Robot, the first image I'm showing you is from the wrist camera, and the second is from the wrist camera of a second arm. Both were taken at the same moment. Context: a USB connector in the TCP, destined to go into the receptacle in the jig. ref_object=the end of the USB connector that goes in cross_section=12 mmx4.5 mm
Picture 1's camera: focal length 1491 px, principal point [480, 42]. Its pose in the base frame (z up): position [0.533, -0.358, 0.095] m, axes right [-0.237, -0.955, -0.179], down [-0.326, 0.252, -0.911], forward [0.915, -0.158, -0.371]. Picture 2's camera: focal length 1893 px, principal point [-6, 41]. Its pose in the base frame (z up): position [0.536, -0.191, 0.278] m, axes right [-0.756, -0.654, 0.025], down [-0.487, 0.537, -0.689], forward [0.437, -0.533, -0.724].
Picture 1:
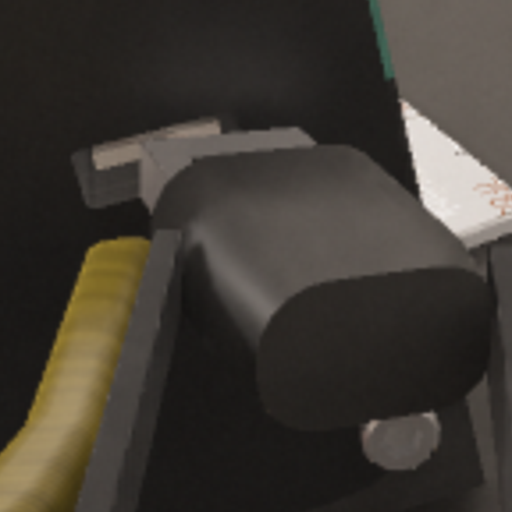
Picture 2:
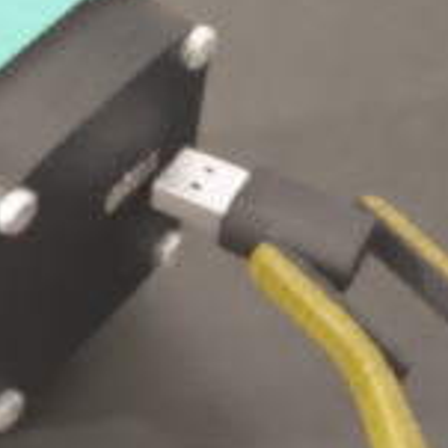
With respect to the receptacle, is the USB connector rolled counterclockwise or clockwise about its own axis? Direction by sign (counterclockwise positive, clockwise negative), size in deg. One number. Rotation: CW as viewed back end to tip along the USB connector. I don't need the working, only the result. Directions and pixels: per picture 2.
-15.2
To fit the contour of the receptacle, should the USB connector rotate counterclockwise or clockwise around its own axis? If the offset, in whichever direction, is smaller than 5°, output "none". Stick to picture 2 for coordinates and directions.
counterclockwise
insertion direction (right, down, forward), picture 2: [-0.76, -0.49, 0.44]
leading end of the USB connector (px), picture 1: [221, 161]
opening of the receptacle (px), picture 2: [132, 181]
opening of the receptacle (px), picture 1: [161, 160]
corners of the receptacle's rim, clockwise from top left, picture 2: [108, 194], [157, 148], [154, 168], [106, 214]
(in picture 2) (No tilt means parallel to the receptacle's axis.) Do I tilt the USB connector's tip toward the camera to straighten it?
No.
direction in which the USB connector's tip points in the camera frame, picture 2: [-0.87, -0.35, 0.34]
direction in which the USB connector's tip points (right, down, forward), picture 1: [-0.42, -0.25, 0.87]
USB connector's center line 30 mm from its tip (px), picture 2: [346, 250]
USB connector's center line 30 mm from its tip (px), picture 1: [366, 330]
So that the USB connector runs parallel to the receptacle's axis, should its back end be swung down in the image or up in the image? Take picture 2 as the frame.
down
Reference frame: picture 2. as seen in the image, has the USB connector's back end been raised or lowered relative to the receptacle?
it's been raised.
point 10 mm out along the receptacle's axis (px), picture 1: [167, 217]
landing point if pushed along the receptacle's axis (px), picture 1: [217, 143]
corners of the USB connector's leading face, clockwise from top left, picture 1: [139, 139], [300, 126], [298, 182], [140, 198]
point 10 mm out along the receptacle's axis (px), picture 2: [183, 214]
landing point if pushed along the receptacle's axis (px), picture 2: [149, 164]
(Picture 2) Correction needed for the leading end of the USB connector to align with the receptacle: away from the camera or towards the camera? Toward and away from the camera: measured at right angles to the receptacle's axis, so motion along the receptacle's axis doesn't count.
towards
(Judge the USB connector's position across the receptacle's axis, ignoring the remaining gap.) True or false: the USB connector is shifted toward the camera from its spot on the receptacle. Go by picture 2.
False
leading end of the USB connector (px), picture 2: [167, 175]
